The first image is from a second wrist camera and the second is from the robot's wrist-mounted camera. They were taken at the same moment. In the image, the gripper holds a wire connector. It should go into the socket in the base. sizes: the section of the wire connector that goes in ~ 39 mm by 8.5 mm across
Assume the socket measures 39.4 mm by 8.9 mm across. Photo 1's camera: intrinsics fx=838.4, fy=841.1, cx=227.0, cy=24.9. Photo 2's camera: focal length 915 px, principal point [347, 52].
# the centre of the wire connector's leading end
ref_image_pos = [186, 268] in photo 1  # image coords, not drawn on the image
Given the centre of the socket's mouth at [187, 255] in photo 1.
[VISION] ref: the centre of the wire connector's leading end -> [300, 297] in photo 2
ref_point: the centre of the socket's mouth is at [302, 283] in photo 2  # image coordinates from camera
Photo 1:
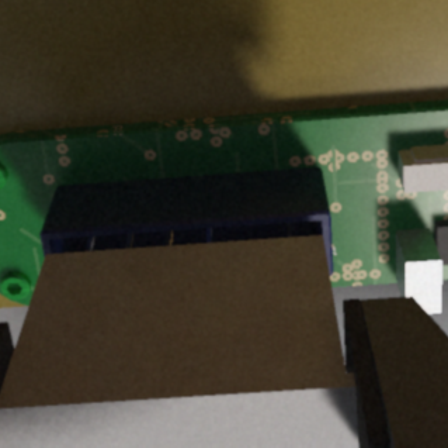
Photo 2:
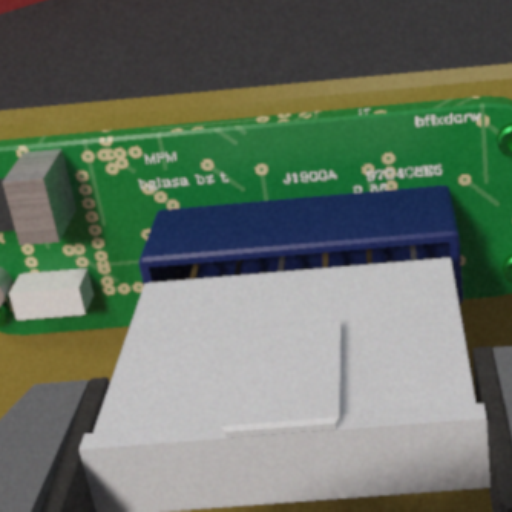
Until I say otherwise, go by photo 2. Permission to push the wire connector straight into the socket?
Yes. It's lined up and straight, so push it straight in.

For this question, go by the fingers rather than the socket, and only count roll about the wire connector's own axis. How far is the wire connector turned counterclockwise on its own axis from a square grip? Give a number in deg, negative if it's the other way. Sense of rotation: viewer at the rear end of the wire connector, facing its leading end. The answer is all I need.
0.0
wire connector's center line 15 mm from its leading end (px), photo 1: [180, 345]
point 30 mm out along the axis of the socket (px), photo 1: [175, 423]
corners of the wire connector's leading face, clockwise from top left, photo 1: [46, 253], [322, 234], [325, 283], [55, 301]
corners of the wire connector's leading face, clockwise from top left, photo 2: [145, 282], [450, 256], [454, 311], [157, 335]
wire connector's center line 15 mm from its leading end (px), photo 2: [294, 378]
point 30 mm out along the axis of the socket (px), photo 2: [287, 462]
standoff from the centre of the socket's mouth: 3.0 mm
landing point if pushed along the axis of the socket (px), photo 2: [302, 283]
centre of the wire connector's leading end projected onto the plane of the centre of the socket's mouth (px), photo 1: [187, 255]
